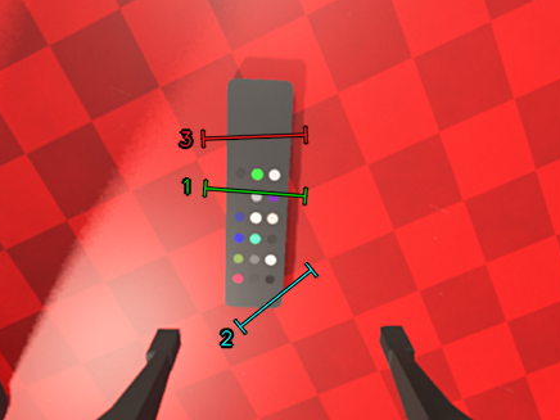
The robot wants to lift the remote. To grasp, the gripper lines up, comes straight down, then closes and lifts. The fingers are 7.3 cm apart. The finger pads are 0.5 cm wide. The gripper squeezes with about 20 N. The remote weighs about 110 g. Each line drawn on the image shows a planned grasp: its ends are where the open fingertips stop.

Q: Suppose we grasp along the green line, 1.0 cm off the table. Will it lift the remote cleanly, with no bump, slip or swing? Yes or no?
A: Yes
